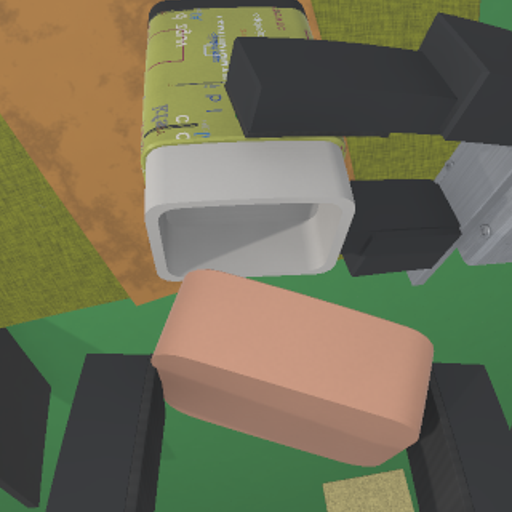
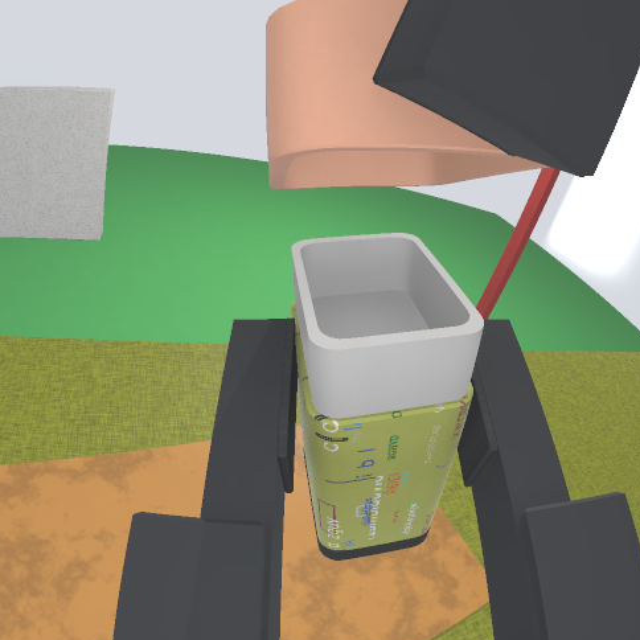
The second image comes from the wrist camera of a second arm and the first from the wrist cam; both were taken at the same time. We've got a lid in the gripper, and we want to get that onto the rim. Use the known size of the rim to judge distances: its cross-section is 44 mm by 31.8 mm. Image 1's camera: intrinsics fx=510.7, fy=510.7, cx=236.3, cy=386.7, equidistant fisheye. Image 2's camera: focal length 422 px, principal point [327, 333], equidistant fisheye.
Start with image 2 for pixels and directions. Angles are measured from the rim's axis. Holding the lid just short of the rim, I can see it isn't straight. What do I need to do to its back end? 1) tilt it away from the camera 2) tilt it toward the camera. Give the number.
2
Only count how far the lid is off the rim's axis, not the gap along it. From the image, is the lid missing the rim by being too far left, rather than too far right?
No
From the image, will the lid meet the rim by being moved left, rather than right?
Yes
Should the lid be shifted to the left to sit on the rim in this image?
Yes
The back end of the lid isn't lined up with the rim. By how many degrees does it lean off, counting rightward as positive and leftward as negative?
-4°
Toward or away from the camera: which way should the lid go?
Away from the camera
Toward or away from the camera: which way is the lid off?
Toward the camera
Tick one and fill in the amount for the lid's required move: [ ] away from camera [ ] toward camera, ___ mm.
Away from camera, 8.7 mm
